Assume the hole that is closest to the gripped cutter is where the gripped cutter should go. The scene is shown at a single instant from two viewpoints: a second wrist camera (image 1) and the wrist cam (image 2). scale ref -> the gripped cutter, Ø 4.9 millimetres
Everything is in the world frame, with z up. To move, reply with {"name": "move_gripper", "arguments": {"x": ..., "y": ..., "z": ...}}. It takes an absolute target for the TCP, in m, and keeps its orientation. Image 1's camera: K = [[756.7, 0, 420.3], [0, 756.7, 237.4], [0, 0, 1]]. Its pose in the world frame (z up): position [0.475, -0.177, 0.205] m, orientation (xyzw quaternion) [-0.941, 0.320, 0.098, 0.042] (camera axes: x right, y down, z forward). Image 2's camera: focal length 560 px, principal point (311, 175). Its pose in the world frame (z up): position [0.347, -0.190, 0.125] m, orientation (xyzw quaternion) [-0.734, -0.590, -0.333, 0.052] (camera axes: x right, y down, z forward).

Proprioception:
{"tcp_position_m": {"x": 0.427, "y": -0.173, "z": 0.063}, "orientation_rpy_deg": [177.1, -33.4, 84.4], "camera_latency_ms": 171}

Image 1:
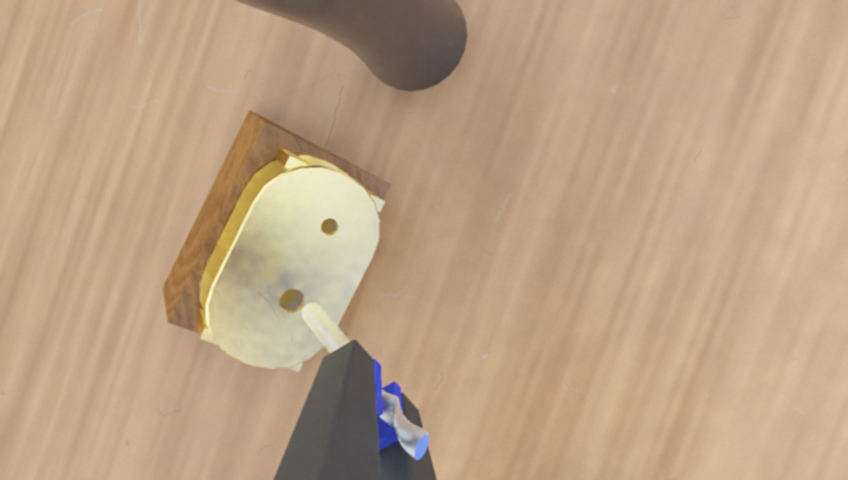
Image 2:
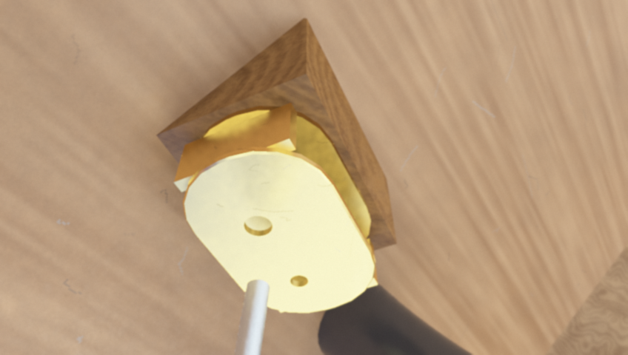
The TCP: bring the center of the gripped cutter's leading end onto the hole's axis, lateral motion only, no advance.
{"name": "move_gripper", "arguments": {"x": 0.424, "y": -0.174, "z": 0.063}}
